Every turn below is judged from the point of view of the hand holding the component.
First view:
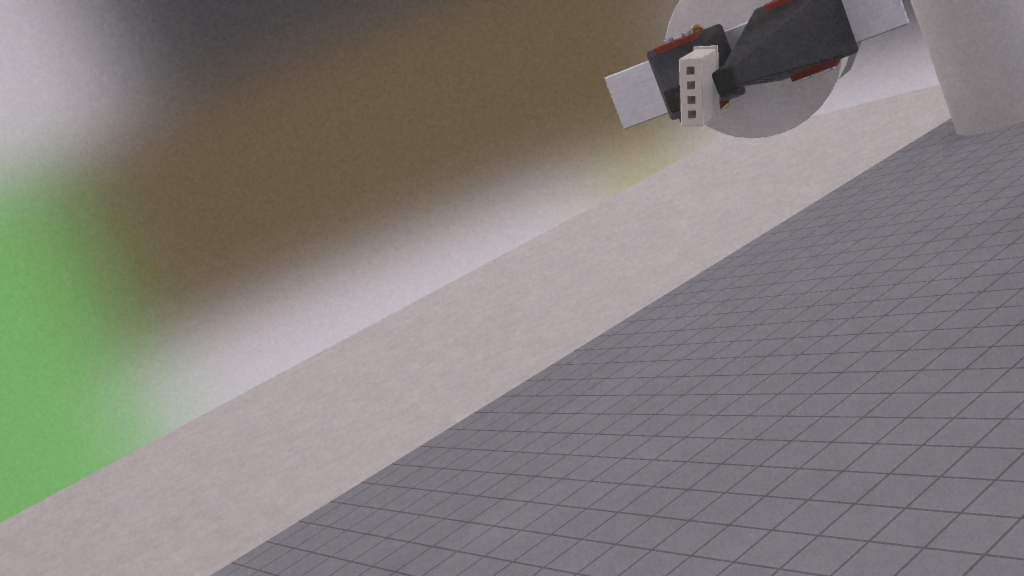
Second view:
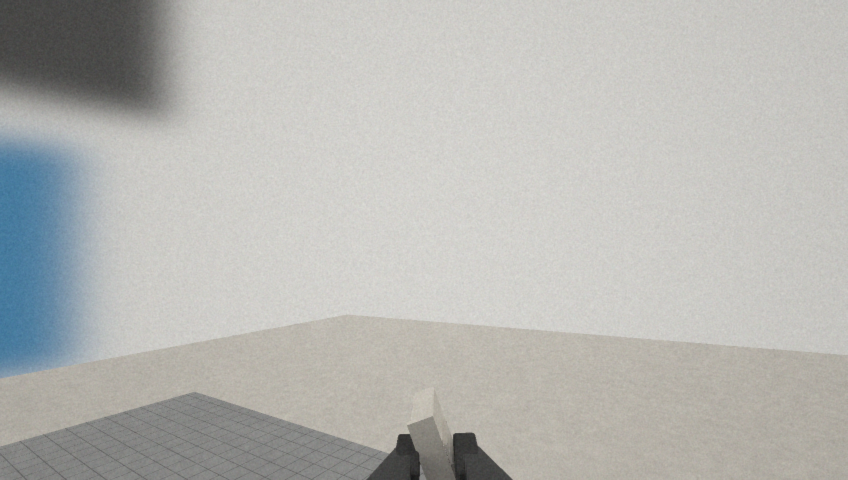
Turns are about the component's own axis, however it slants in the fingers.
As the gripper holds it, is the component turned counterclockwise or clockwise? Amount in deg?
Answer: counterclockwise, 19°
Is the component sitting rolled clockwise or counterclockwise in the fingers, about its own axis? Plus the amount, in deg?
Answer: counterclockwise, 19°
